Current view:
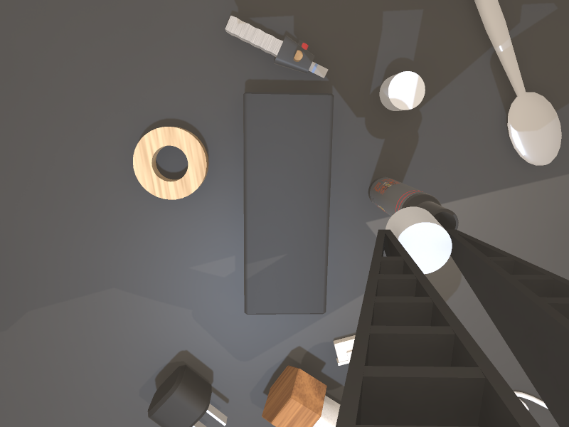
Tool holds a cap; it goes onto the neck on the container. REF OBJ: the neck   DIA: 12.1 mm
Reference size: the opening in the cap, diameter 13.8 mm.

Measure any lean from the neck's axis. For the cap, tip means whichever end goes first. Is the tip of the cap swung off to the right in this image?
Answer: Yes.
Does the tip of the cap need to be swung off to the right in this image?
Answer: No.
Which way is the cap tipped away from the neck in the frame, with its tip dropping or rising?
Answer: rising
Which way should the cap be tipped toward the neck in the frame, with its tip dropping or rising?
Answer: dropping
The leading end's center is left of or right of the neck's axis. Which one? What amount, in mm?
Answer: left, 12.9 mm
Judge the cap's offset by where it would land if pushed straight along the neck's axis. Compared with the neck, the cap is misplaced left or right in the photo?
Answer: Left
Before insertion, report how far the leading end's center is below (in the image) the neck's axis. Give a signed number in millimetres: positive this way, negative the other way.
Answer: 1.4
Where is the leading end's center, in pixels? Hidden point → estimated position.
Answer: [410, 230]
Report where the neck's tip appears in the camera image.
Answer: [442, 224]
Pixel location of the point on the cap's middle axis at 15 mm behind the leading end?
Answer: [421, 246]
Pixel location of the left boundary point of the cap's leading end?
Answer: [385, 230]
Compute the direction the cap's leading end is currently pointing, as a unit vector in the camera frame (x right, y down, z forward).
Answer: [0.04, -0.32, 0.95]
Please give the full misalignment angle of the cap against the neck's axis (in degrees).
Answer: 9°
